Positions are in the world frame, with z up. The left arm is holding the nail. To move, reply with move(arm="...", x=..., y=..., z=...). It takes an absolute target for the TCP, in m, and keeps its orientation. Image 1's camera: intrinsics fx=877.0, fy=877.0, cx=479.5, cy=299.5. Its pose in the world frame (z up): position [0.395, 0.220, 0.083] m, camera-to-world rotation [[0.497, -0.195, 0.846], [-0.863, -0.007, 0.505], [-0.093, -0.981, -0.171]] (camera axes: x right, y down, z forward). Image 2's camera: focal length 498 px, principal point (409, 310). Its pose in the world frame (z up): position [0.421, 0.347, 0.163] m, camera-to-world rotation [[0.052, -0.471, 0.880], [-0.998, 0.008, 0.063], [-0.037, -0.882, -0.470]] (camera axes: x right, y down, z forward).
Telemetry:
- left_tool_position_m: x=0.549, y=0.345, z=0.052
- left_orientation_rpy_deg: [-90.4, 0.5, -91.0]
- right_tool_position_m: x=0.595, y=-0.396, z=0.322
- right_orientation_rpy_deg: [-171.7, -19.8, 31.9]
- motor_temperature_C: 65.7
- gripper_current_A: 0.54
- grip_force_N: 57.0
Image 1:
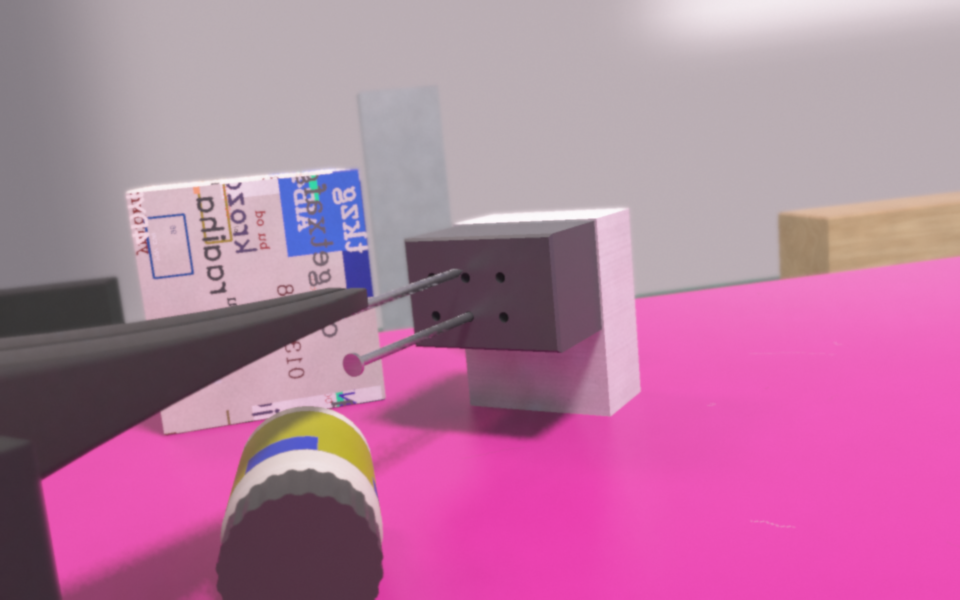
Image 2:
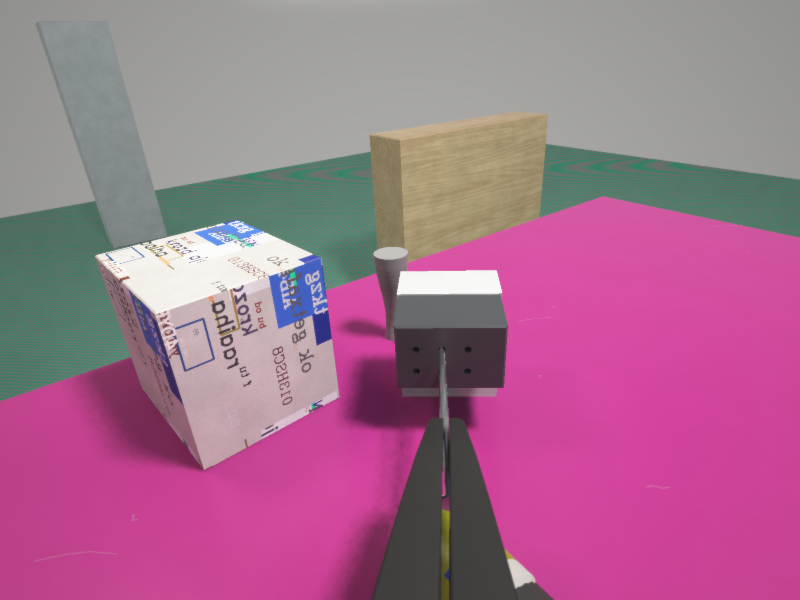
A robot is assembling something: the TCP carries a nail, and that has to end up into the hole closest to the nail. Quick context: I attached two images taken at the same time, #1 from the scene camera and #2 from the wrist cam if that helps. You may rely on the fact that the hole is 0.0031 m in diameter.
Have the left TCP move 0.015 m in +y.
move(arm="left", x=0.549, y=0.360, z=0.052)

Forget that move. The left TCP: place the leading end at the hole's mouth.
move(arm="left", x=0.550, y=0.345, z=0.050)

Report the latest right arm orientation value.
[-171.7, -19.8, 31.9]
